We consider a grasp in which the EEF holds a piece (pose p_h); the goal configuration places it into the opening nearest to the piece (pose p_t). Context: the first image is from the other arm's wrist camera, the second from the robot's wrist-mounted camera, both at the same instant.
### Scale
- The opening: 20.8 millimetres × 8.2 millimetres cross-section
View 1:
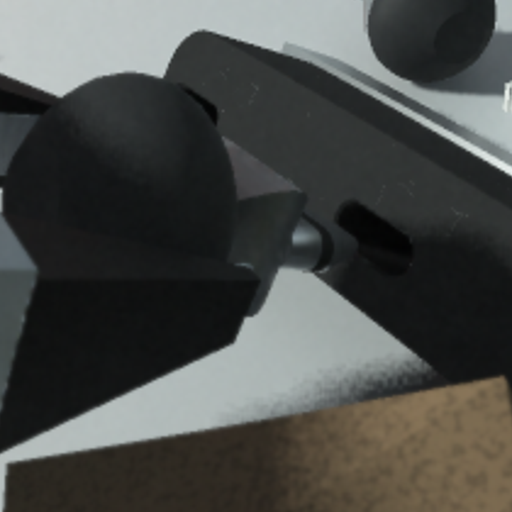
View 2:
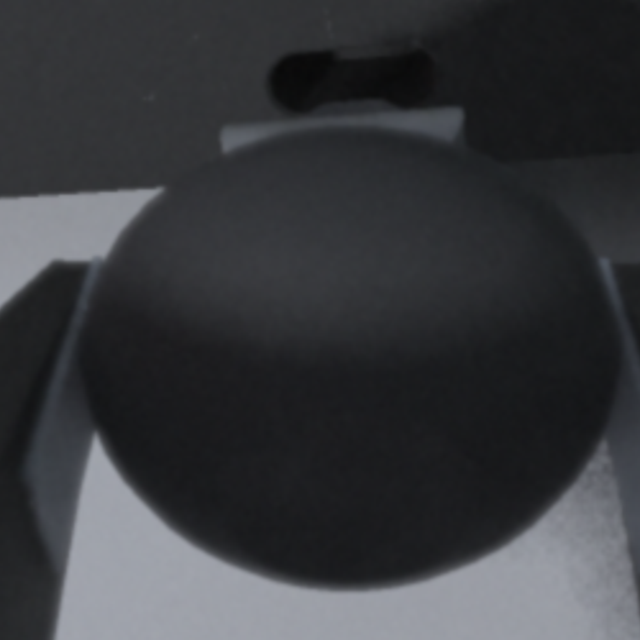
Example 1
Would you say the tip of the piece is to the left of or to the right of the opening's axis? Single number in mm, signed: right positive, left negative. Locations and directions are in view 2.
0.0
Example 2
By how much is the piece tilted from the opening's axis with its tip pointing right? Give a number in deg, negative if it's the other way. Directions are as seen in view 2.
0.0
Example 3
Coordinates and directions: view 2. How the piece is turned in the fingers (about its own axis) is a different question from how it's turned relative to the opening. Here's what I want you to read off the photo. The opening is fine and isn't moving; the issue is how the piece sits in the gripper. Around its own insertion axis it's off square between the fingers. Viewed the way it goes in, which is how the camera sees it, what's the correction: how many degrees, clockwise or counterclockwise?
5.3 degrees clockwise
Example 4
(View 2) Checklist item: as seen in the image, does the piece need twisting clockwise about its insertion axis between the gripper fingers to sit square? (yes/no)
Yes
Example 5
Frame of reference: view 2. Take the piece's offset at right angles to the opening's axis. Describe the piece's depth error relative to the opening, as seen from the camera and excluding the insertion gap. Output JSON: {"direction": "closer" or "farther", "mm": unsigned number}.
{"direction": "farther", "mm": 1.1}
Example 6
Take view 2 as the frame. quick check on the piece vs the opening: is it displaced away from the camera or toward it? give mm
away from the camera, 1.1 mm
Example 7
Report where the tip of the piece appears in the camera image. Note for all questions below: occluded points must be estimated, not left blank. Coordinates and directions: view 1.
(341, 239)
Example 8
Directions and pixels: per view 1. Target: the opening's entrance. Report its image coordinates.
(371, 238)
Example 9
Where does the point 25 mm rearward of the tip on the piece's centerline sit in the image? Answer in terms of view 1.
(236, 224)
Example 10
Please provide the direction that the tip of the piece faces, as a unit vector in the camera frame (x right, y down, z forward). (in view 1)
[0.61, 0.02, 0.79]
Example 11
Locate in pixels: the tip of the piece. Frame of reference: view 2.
(353, 114)
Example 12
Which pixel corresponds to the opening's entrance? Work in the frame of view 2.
(353, 81)
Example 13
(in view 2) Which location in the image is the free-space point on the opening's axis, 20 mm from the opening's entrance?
(352, 154)
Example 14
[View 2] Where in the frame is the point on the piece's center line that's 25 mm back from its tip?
(351, 221)
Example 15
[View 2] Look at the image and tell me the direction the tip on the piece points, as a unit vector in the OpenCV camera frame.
[-0.01, -0.42, 0.91]
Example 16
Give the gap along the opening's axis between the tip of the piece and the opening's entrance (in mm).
7.6 mm
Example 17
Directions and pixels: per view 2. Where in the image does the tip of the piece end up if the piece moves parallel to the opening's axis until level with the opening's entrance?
(353, 89)
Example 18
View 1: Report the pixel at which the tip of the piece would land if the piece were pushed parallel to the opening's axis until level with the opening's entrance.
(369, 243)
